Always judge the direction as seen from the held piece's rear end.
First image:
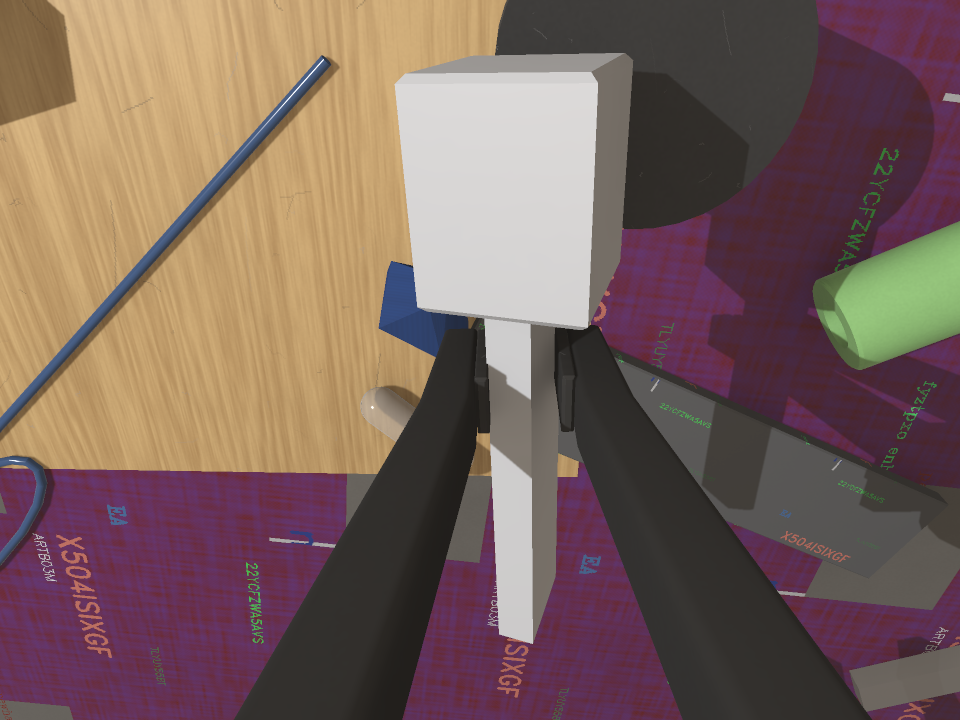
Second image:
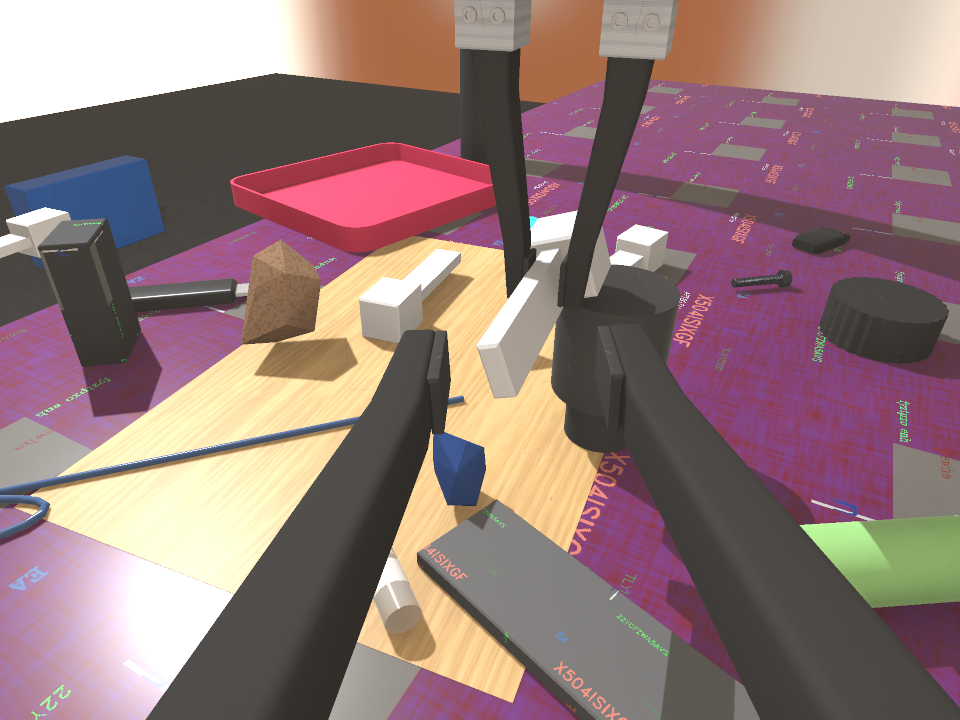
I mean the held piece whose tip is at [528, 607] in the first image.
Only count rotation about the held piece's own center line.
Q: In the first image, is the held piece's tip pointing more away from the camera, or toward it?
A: away
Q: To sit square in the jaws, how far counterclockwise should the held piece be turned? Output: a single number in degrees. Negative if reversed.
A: 19
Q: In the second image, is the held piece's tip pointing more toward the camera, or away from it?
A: toward
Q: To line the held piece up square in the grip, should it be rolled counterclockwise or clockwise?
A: counterclockwise
